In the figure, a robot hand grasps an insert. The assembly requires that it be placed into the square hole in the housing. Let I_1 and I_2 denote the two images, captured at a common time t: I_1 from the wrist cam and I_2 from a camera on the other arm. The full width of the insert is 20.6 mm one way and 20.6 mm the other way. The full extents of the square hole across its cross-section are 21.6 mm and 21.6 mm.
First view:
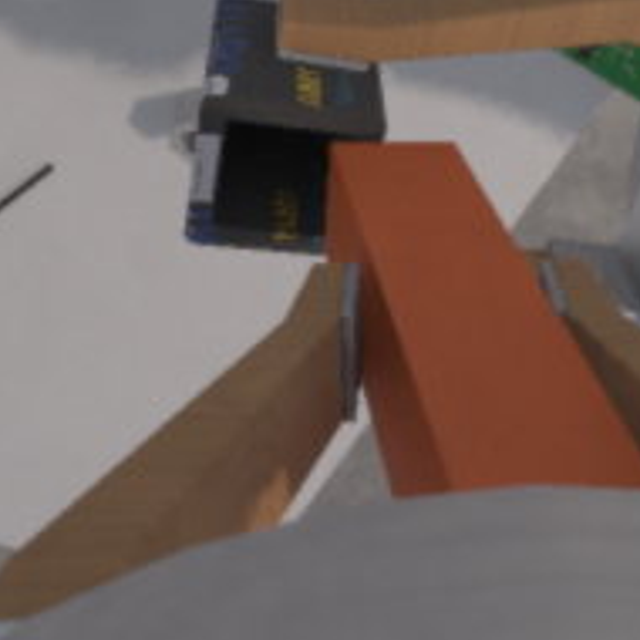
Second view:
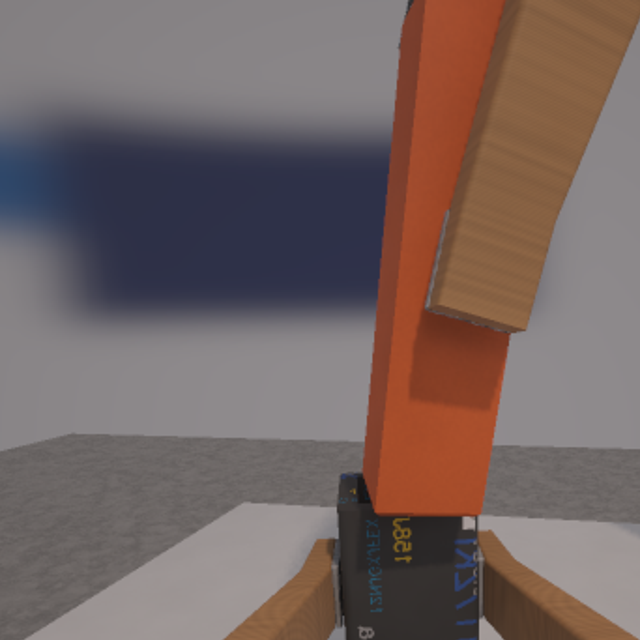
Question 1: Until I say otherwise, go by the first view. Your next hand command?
Swing the insert's tail end 7° to the left and 6° away from the viewer, pivoting on its leading end. Twist it 6° clockwise, as seen from its tail end. Move the insert 17.1 mm to the left and 2.1 mm toward the viewer. Then push it straight in.
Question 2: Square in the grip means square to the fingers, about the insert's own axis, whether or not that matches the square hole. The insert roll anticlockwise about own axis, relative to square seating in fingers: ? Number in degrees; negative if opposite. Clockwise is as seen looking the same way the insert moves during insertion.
-6
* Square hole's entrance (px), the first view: (284, 181)
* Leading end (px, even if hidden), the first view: (387, 194)
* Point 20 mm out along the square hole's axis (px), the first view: (282, 256)
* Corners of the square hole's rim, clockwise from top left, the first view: (226, 118), (359, 134), (337, 238), (211, 226)
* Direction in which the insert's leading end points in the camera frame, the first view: [-0.27, -0.40, 0.88]
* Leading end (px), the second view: (417, 496)
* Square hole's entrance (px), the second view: (403, 486)
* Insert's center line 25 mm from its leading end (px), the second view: (432, 377)
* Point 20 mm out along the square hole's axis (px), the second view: (400, 402)
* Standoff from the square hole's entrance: 2.8 mm
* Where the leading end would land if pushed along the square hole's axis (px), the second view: (417, 509)
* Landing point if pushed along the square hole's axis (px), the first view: (386, 184)
